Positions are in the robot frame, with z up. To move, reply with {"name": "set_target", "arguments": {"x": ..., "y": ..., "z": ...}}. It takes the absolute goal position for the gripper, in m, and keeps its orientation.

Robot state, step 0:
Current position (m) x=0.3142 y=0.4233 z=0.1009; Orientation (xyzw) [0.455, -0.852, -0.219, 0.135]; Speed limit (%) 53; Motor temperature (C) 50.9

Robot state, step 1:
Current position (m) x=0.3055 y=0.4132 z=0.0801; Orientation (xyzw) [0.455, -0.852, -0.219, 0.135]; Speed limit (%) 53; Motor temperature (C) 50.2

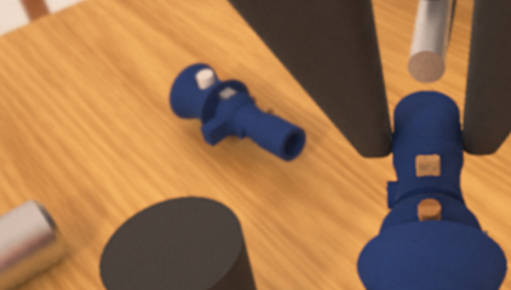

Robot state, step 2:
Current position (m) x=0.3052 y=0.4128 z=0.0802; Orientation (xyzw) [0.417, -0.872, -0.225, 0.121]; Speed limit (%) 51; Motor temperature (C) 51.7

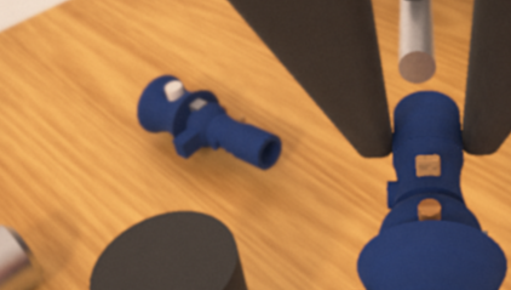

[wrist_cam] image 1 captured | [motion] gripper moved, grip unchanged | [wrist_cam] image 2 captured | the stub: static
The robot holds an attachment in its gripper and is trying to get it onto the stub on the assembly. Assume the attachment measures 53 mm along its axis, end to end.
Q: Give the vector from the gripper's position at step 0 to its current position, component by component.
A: x=-0.0090 y=-0.0105 z=-0.0207
